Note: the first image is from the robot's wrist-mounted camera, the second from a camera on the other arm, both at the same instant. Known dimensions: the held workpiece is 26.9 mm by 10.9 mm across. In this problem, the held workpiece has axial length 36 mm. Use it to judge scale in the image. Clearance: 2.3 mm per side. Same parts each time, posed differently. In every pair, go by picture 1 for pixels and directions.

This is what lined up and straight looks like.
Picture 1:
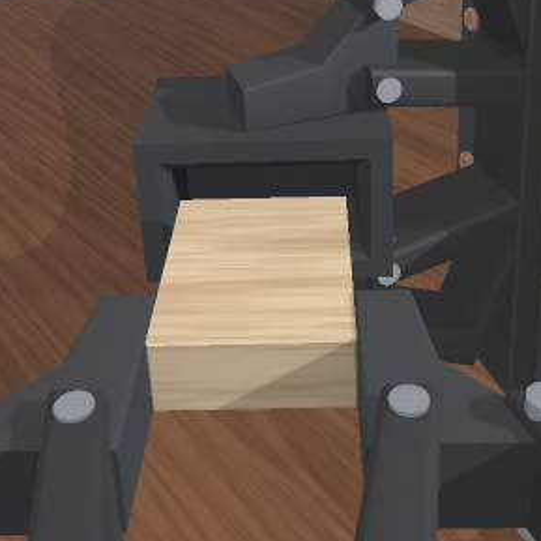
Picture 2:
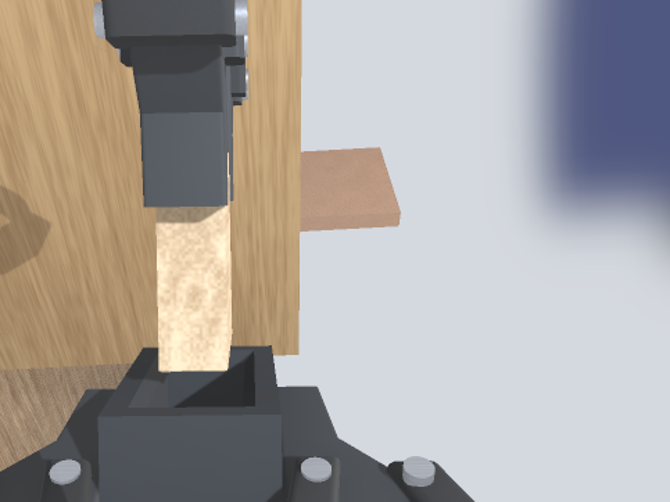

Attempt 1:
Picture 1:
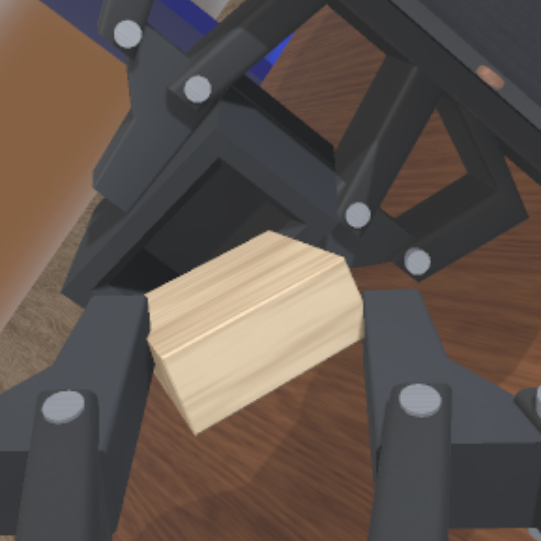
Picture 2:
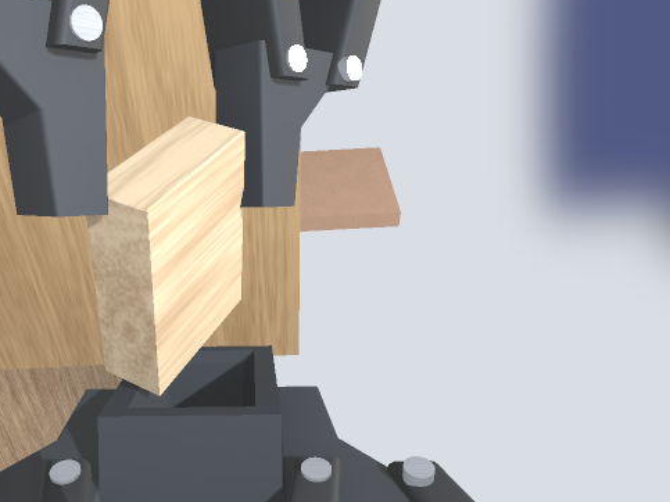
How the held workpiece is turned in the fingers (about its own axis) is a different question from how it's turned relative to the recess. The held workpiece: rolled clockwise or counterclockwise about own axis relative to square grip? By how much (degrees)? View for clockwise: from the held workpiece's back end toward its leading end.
counterclockwise, 23°
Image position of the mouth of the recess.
(196, 258)

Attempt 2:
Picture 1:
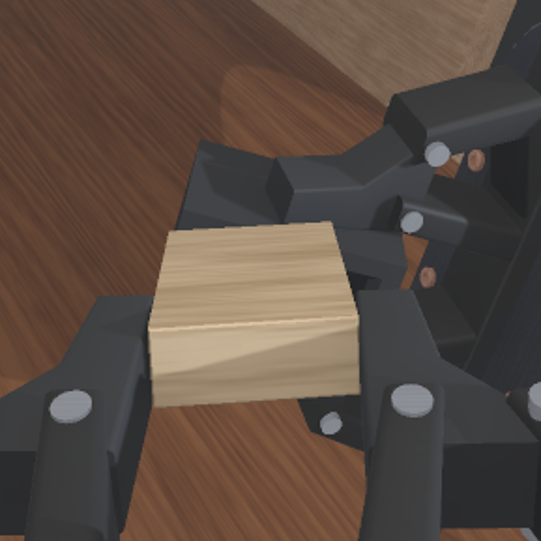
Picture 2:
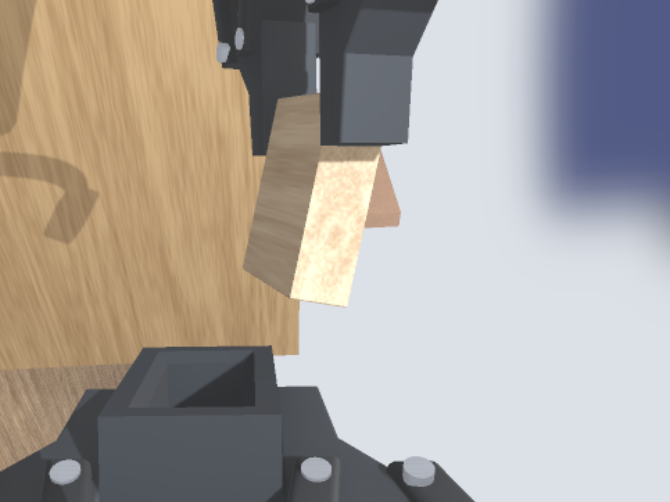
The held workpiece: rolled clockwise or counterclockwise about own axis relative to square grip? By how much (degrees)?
0°
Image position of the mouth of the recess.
(276, 298)
